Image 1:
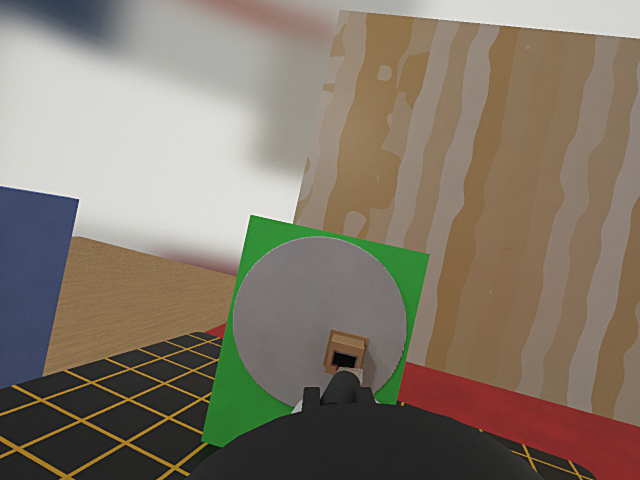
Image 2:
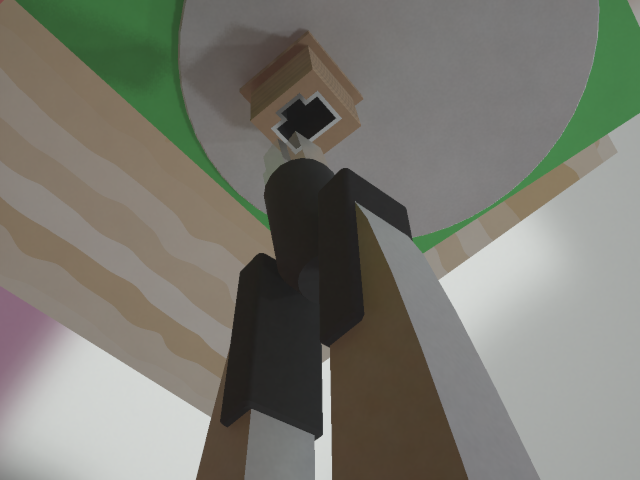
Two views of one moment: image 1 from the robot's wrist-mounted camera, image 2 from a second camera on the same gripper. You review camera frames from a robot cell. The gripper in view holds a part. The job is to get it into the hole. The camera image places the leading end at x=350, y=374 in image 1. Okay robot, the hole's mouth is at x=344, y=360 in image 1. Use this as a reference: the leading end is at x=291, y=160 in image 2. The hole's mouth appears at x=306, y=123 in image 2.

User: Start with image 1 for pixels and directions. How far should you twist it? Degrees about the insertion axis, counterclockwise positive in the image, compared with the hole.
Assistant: -13
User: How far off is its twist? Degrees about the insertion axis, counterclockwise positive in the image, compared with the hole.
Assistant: +13
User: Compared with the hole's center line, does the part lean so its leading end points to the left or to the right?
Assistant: Right
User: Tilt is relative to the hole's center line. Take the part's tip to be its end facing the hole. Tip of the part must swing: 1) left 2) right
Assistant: 1
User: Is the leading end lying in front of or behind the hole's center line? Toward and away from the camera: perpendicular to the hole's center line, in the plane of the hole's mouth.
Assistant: Behind
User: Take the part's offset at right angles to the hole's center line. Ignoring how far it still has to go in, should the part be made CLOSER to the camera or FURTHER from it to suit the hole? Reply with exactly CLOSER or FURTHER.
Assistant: CLOSER
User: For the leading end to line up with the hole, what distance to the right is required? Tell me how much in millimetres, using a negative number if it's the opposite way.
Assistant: -4.1
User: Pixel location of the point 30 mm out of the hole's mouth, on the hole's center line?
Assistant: x=341, y=381
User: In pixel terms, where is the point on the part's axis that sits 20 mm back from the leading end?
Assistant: x=344, y=389
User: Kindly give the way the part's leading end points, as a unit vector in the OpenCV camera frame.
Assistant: [0.23, 0.01, 0.97]
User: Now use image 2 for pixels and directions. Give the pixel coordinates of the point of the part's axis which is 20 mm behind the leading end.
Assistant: x=305, y=204
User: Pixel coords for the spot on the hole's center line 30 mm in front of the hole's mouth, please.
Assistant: x=316, y=192
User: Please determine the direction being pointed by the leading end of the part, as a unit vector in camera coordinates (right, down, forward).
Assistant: [-0.17, -0.50, 0.85]
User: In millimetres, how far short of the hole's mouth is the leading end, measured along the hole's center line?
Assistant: 14.1 mm
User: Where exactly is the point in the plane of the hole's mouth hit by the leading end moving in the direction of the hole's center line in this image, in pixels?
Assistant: x=288, y=131
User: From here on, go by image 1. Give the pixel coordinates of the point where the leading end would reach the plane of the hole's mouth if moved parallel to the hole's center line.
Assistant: x=351, y=364
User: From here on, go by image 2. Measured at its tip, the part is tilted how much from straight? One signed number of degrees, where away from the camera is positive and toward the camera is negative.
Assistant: +5°
